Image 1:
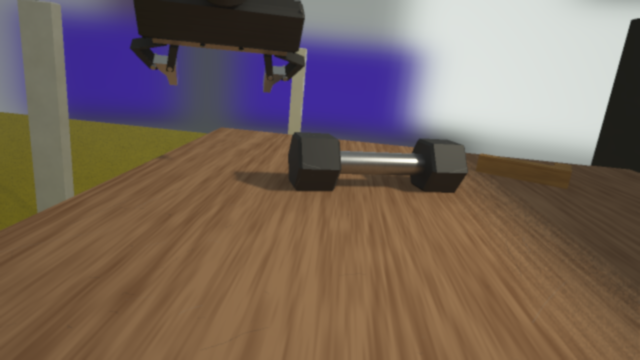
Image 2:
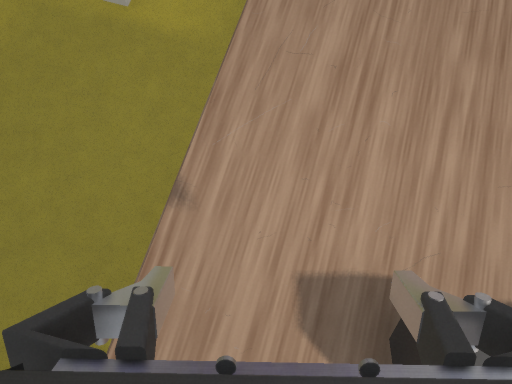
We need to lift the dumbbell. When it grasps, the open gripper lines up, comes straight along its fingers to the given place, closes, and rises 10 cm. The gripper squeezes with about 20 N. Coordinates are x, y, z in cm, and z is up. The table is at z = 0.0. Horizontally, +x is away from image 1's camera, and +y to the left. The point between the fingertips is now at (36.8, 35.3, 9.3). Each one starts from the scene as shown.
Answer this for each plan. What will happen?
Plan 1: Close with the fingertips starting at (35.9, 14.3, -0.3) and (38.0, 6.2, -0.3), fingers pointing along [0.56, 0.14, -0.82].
A finger hits the table on the way in.
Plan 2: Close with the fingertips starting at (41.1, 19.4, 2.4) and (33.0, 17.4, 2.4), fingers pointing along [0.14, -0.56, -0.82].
It's held firmly, and lifts cleanly.
